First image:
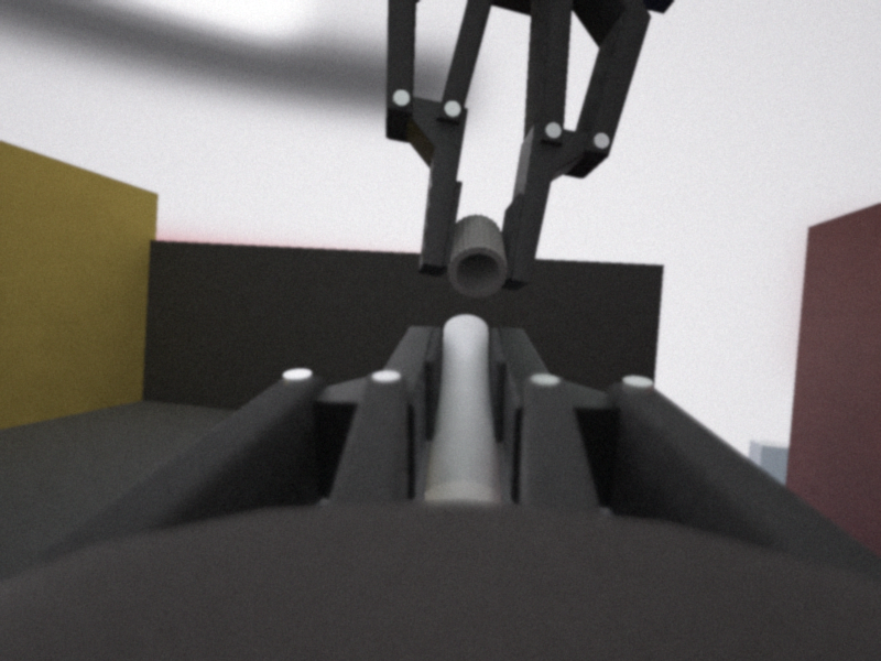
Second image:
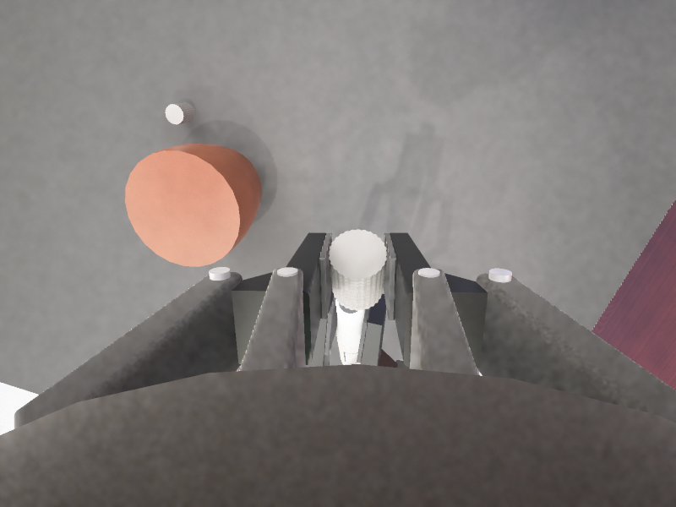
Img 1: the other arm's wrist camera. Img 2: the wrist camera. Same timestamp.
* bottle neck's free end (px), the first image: (465, 331)
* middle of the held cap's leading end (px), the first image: (477, 273)
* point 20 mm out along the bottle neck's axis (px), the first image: (466, 284)
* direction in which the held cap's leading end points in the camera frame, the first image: [-0.02, 0.59, -0.80]
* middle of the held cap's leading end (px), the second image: (357, 287)
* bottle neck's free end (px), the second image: (350, 301)
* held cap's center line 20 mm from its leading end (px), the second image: (357, 256)
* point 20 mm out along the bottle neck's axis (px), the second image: (349, 283)
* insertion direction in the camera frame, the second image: [0.04, 0.43, 0.90]
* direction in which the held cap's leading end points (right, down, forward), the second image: [0.04, 0.53, 0.85]
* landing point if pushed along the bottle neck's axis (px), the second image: (357, 307)
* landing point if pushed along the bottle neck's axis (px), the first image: (478, 326)
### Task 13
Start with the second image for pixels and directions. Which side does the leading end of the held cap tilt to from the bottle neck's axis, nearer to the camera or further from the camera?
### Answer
nearer
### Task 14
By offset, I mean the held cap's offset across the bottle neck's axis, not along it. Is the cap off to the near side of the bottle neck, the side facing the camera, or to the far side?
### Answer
near
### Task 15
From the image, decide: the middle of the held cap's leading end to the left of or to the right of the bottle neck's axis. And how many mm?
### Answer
right, 3 mm
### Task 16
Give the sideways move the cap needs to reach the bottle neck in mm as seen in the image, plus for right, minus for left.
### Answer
-3 mm
